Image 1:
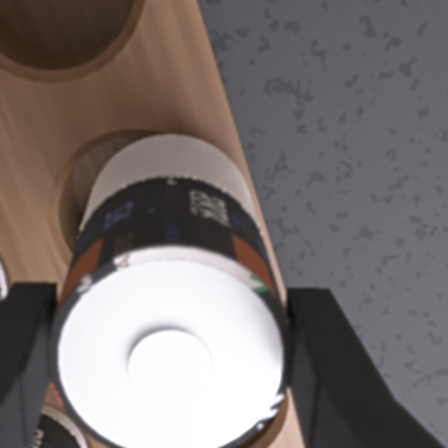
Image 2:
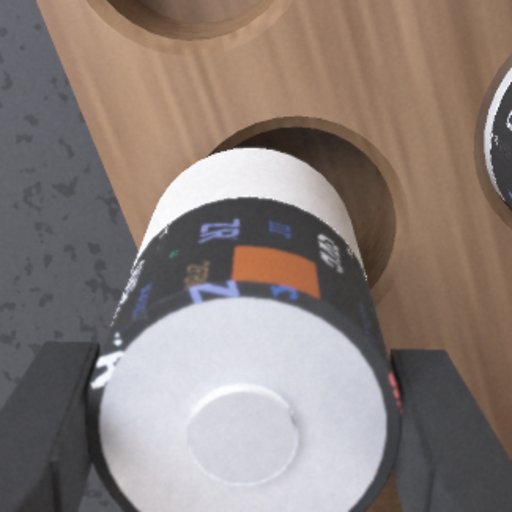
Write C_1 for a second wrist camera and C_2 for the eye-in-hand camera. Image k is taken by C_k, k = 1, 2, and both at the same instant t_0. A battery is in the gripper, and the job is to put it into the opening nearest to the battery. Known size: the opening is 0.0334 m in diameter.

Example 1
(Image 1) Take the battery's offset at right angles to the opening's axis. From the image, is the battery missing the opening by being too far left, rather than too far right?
No
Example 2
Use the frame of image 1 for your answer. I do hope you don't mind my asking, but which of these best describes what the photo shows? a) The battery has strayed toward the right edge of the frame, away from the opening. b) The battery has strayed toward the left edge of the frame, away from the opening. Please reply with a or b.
a
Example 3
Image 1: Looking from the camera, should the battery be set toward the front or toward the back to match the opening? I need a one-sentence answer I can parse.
It should be set toward the back.
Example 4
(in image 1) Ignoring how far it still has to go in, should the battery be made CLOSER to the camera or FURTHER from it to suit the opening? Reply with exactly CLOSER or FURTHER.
FURTHER
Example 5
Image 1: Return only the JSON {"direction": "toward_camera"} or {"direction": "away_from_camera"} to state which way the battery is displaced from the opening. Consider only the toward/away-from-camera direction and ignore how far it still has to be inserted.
{"direction": "toward_camera"}
